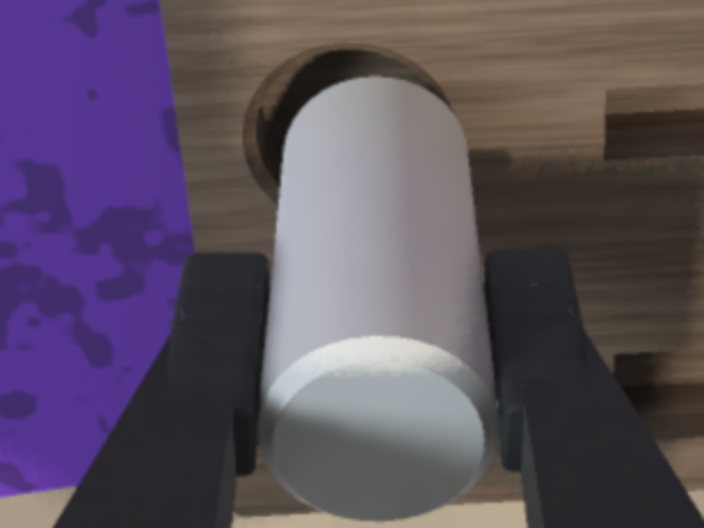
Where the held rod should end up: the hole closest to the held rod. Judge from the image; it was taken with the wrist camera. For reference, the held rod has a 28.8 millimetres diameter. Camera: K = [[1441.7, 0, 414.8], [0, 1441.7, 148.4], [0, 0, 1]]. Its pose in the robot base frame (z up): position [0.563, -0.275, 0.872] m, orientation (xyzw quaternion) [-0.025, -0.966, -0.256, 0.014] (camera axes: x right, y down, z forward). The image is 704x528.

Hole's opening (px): [349, 139]
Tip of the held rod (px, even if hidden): [375, 151]
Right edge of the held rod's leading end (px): [453, 150]
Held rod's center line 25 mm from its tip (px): [376, 240]
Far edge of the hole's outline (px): [351, 219]
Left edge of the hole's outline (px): [255, 141]
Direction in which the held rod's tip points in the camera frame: [-0.03, -0.50, 0.86]
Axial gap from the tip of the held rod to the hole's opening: 2 mm

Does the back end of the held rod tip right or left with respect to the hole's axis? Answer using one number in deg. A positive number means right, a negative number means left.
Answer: -0.6

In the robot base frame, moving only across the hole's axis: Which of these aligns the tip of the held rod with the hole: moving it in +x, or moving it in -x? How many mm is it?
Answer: 4 mm +x

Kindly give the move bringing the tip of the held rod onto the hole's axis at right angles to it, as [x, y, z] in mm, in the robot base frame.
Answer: [4.1, -1.6, 0.0]

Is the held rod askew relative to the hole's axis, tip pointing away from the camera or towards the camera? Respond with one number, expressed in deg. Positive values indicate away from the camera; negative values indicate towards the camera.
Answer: -0.7

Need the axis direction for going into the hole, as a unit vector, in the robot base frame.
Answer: [0.00, 0.00, -1.00]

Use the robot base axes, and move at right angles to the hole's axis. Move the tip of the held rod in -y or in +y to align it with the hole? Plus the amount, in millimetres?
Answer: 2 mm -y

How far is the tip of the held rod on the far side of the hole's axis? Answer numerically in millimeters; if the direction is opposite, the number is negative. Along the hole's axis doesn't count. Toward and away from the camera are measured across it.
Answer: +1

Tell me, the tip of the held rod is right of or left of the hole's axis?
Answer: Right

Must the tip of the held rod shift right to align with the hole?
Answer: No
